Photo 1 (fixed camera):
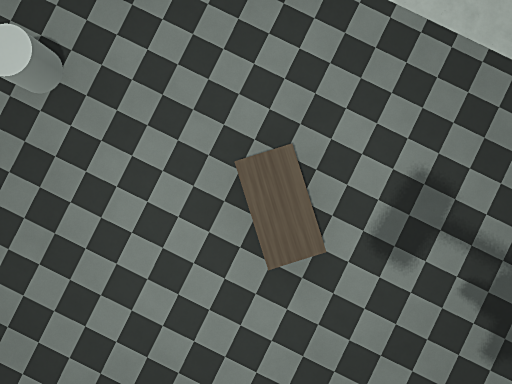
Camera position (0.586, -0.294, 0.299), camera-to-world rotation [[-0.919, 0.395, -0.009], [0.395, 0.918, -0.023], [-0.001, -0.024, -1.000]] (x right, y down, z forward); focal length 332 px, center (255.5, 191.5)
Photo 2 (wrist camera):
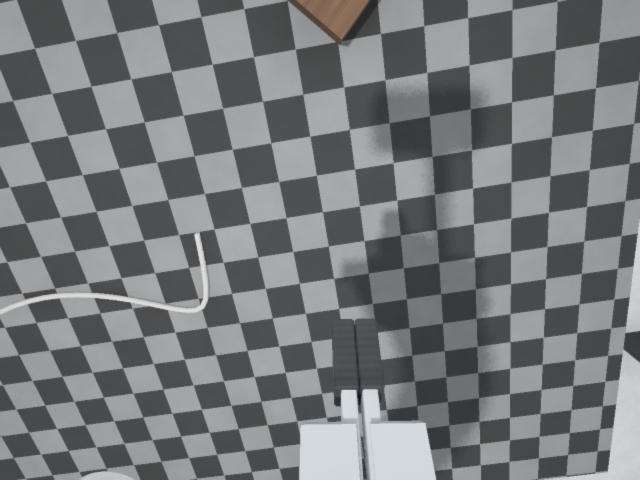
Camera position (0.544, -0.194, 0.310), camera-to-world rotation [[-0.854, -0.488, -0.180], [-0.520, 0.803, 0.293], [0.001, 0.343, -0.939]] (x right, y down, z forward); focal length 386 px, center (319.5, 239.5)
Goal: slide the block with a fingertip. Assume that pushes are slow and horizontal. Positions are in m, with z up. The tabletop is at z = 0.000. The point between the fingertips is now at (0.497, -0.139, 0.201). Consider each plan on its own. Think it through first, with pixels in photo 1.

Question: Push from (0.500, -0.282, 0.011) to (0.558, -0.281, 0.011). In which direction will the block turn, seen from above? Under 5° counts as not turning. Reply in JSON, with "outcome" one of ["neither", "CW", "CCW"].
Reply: Center of mass: (279, 206)
Path: (352, 174) to (291, 200)
The line of the push goes through the center of mass.
That leaves almost no lever to turn it.
Answer: {"outcome": "neither"}

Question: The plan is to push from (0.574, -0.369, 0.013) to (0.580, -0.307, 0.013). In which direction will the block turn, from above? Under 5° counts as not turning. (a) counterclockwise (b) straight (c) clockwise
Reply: Center of mass: (279, 206)
Path: (235, 114) to (256, 183)
Looking along the push, its line passes 0.013 m right of the center of mass.
Pushing on the right turns it counterclockwise.
Answer: a

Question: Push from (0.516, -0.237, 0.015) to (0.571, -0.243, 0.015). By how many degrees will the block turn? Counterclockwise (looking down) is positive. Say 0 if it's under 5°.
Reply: Center of mass: (279, 206)
Path: (358, 229) to (295, 248)
Looking along the push, its line passes 0.039 m left of the center of mass.
Pushing on the left turns it clockwise.
Answer: -26

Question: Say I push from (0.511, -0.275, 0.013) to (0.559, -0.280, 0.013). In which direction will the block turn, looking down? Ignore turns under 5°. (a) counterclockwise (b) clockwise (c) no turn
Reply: Center of mass: (279, 206)
Path: (345, 185) to (291, 202)
The line of the push goes through the center of mass.
That leaves almost no lever to turn it.
Answer: c

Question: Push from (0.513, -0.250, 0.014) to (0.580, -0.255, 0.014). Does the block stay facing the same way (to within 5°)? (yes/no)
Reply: Center of mass: (279, 206)
Path: (355, 213) to (280, 239)
Looking along the push, its line passes 0.027 m left of the center of mass.
Pushing on the left turns it clockwise.
Answer: no

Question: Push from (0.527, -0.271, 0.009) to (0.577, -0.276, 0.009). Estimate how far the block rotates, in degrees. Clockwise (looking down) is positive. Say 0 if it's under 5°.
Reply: Center of mass: (279, 206)
Path: (328, 197) to (274, 214)
Looking along the push, its line passes 0.006 m left of the center of mass.
Pushing on the left turns it clockwise.
Answer: 25

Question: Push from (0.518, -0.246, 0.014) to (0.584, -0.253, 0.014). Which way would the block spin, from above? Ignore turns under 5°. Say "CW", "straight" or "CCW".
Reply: Center of mass: (279, 206)
Path: (351, 220) to (277, 243)
Looking along the push, its line passes 0.030 m left of the center of mass.
Pushing on the left turns it clockwise.
Answer: CW
